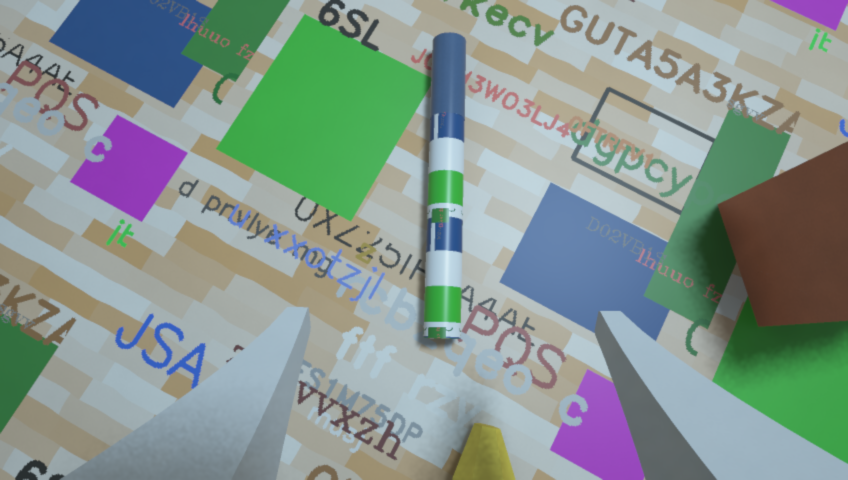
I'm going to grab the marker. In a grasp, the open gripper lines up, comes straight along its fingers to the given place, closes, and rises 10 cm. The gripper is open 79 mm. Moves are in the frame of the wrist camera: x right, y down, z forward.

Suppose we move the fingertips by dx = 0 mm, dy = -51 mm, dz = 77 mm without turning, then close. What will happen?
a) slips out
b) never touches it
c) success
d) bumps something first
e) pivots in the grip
b

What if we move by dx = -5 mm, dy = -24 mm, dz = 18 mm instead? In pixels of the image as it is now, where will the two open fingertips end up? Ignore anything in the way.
(306, 231) and (562, 235)

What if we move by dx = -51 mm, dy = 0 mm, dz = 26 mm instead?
(169, 305) and (414, 308)

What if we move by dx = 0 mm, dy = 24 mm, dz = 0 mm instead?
(309, 406) and (596, 409)

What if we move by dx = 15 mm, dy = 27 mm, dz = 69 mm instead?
(384, 358) and (580, 360)

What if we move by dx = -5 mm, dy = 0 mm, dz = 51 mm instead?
(324, 297) and (538, 300)

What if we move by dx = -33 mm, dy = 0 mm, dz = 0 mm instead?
(190, 317) and (477, 320)
